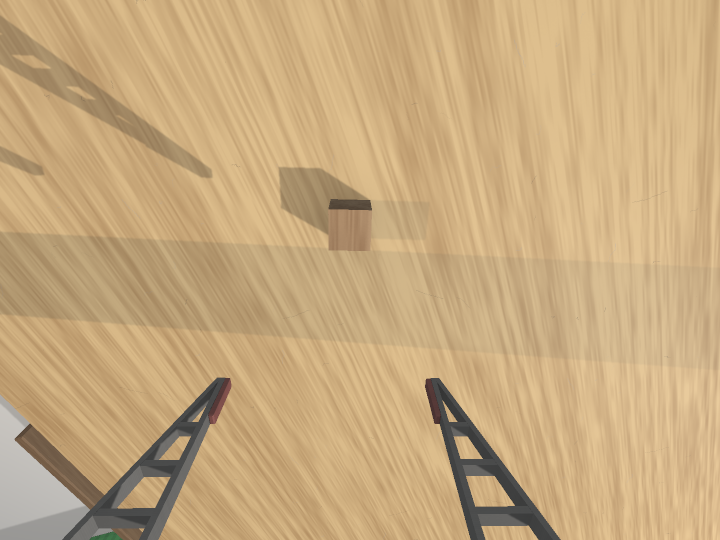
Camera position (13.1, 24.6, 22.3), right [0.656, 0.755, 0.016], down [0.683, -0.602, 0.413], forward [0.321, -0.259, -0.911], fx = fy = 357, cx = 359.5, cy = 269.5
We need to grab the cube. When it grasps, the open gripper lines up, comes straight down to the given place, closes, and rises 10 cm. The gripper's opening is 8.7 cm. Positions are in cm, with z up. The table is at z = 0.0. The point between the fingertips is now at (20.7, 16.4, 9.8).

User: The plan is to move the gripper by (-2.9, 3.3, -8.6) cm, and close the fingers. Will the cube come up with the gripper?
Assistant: Yes

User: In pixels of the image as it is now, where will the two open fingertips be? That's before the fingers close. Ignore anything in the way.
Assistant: (274, 229) and (414, 230)
